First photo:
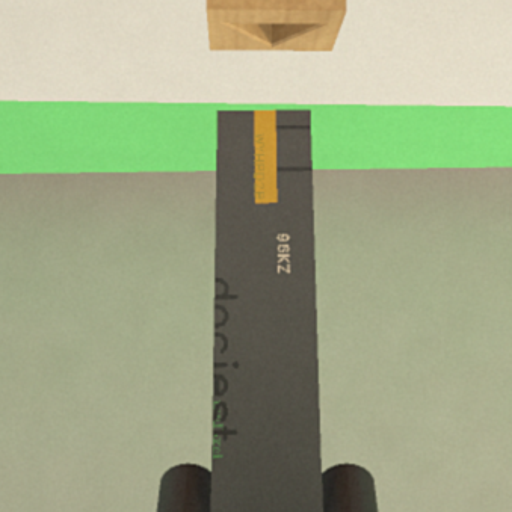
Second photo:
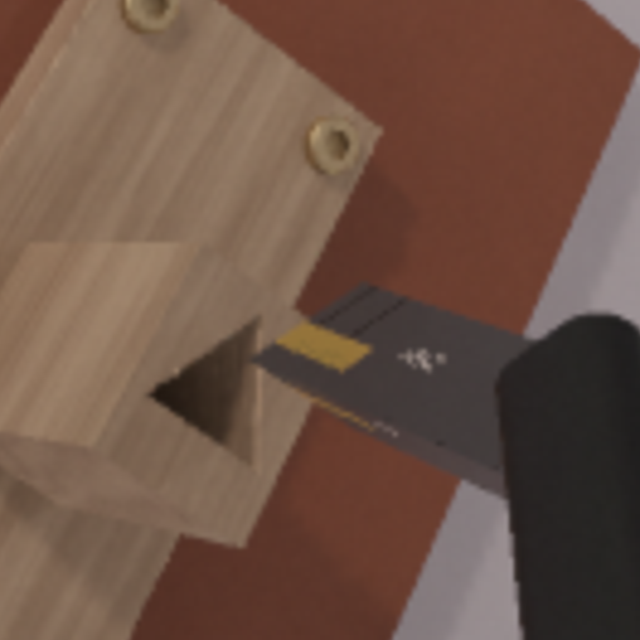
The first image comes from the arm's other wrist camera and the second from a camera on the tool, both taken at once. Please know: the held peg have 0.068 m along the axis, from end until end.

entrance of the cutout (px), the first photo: [273, 31]
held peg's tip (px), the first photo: [263, 119]
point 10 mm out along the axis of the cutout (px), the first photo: [273, 109]
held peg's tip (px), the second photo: [322, 356]
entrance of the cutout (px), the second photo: [222, 393]
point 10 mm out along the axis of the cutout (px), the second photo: [284, 400]
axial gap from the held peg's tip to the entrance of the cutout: 10 mm
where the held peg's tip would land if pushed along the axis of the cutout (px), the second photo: [256, 350]
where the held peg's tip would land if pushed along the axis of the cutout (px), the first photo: [263, 41]
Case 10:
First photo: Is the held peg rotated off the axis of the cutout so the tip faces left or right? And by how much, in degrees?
0 degrees
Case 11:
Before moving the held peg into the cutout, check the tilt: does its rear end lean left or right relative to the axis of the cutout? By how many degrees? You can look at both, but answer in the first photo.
0 degrees
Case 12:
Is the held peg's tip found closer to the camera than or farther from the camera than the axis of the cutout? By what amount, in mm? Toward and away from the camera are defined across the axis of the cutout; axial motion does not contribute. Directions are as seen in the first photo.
5 mm farther
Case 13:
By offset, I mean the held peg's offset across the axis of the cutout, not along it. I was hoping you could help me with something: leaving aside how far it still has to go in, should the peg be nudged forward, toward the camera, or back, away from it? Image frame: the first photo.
forward
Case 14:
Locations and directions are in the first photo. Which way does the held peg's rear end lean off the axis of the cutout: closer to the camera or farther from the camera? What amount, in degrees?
9 degrees closer
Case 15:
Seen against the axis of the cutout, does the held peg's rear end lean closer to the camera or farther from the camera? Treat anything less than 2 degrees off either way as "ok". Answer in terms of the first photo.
closer
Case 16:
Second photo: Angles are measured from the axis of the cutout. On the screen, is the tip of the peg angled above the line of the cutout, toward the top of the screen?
Yes
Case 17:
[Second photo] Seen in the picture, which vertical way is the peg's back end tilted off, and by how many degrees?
Down, 8°
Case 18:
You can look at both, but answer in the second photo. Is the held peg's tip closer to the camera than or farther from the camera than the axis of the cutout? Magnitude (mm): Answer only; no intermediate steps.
3 mm farther
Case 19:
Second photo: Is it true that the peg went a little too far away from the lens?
Yes
